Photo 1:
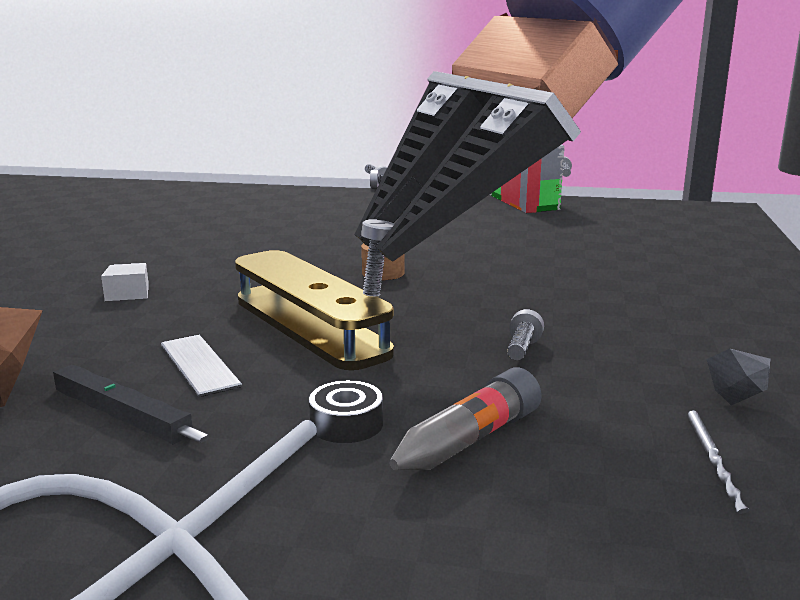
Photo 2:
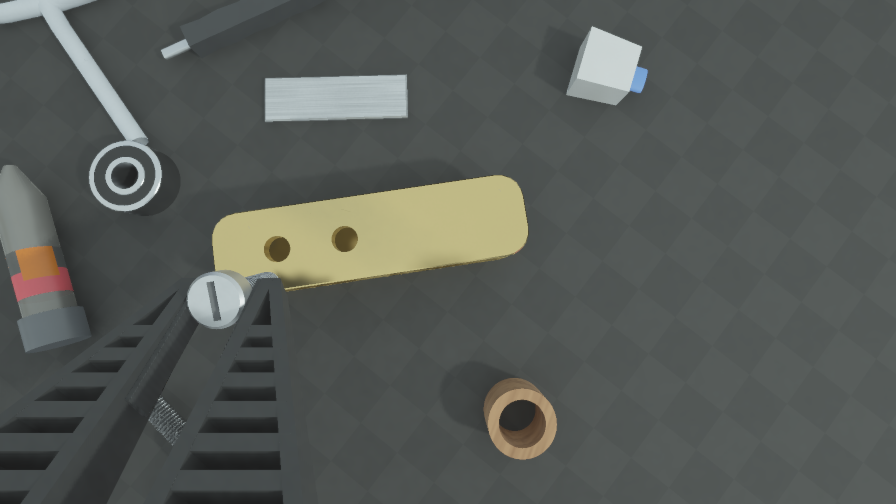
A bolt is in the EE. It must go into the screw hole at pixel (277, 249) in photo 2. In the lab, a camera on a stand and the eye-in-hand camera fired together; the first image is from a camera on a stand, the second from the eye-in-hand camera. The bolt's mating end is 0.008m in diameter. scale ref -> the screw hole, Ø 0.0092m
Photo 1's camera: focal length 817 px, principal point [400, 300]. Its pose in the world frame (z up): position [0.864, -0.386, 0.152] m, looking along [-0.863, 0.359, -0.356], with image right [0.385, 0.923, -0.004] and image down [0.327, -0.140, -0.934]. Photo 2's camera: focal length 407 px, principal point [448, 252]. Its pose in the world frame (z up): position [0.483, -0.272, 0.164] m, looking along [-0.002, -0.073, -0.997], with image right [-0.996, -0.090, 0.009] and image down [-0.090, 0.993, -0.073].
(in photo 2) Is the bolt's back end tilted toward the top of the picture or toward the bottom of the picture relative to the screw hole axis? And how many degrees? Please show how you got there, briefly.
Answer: Tip at [268, 282]
30 mm back along its center line: [219, 299]
If it were straight, that would be at [220, 283]
The difference has a component of 16.3 px toward the bottom of the picture
At about 3.78 px/mm, that's 16.3 / 3.78 = 4.3 mm
Its back end leans asin(4.3 / 30) = 8° that way, so its tip points toward the top of the picture
Final answer: Down, 8°

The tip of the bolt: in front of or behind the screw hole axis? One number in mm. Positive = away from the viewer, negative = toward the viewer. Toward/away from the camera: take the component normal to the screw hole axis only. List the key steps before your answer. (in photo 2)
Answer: Photo 2: tip at [268, 282], screw hole at [277, 249]
Photo 1: tip at [371, 294], screw hole at [345, 300]
Let g be the gap along the axis, d the offset away from photo 2's camera, and s the offset downward in photo 2
s ≈ 11.8 mm
In photo 2 it looks 0.1 mm out along the axis: 0.39 g + 0.92 d - 0.09 s = 0.1
In photo 1 it looks 2.5 mm out along the axis: 0.93 g - 0.34 d + 0.11 s = 2.5
Solving: g = 1.5 mm, d = 0.6 mm
Final answer: +0.6
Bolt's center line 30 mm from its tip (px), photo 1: [379, 229]
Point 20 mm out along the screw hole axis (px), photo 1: [344, 257]
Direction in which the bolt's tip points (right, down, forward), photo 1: [-0.13, 0.95, 0.30]
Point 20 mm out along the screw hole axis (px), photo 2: [249, 243]
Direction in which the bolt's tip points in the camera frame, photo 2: [0.00, -0.07, 1.00]
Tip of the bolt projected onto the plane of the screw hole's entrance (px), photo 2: [270, 282]
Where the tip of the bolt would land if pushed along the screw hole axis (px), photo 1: [371, 297]

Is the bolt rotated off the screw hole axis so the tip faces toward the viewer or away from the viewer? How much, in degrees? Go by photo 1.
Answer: Toward, 3°

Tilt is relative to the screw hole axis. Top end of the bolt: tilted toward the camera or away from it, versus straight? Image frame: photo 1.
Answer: Away
